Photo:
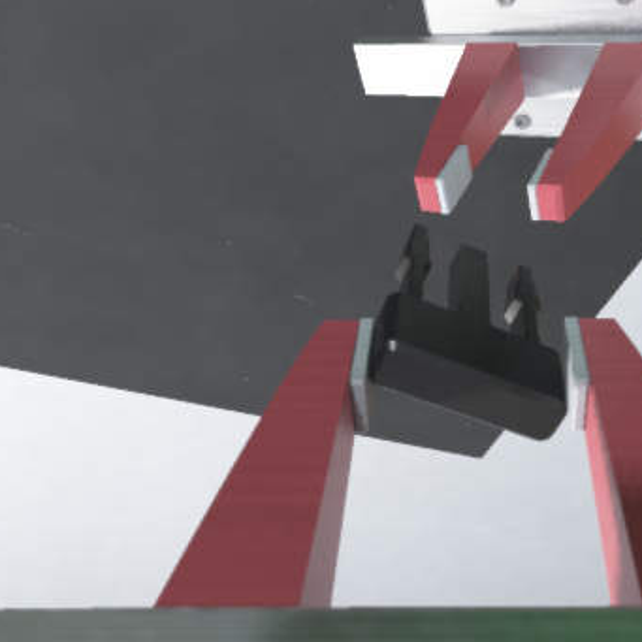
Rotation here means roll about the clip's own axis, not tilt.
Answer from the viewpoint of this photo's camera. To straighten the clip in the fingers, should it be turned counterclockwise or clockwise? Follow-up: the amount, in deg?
25° counterclockwise
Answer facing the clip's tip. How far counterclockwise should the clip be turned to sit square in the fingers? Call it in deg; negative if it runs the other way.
-25
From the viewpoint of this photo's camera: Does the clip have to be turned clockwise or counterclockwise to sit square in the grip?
Counterclockwise
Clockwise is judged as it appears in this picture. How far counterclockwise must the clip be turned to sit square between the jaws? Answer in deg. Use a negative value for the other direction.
25
